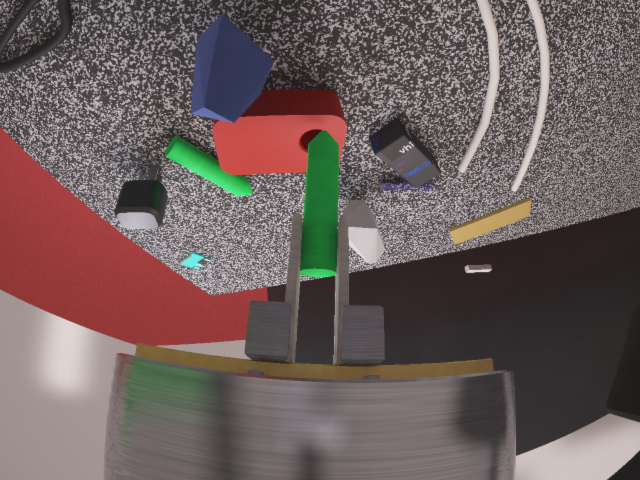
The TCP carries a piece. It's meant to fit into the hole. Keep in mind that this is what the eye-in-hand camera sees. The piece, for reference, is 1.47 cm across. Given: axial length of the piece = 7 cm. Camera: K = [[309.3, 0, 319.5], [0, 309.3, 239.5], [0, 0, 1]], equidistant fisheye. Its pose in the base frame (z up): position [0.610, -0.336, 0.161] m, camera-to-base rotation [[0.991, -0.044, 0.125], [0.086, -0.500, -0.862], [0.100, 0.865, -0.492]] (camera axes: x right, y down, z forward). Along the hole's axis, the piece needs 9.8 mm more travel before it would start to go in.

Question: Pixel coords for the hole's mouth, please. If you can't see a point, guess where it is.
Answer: (315, 141)
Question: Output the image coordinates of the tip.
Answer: (324, 132)
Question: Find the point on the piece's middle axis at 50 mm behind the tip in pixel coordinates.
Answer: (320, 226)
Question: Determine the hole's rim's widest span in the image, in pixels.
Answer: 30 px
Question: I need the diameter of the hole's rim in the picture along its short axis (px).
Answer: 22 px
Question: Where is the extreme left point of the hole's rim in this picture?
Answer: (300, 144)
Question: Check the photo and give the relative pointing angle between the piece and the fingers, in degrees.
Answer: 10°
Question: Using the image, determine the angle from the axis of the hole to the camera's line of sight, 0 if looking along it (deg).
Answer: 42°
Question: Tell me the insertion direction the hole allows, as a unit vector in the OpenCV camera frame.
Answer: [-0.10, -0.86, 0.49]
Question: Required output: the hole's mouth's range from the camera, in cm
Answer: 17.2 cm
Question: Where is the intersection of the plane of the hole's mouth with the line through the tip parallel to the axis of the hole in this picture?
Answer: (322, 120)
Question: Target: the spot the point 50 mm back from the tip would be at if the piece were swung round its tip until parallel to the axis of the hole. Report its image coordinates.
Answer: (338, 215)
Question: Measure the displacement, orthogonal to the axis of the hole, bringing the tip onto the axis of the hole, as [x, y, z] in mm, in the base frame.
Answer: [-2.3, -15.0, 0.0]
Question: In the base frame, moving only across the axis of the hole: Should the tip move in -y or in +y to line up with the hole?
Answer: -y
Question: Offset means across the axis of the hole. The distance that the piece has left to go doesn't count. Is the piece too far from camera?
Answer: No
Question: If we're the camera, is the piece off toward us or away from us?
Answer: toward us
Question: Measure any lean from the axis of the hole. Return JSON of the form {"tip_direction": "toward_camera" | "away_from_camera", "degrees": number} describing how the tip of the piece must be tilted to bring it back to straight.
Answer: {"tip_direction": "away_from_camera", "degrees": 10}
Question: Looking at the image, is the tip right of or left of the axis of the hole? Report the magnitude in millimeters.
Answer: Right, 5 mm
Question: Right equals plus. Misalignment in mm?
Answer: 5 mm
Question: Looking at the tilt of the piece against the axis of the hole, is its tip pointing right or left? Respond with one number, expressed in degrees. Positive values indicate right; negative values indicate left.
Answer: +9
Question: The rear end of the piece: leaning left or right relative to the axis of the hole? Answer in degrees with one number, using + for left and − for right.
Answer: +9
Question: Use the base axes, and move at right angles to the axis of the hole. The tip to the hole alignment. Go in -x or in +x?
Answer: -x
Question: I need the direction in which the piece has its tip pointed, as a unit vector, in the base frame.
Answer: [0.12, 0.20, -0.97]
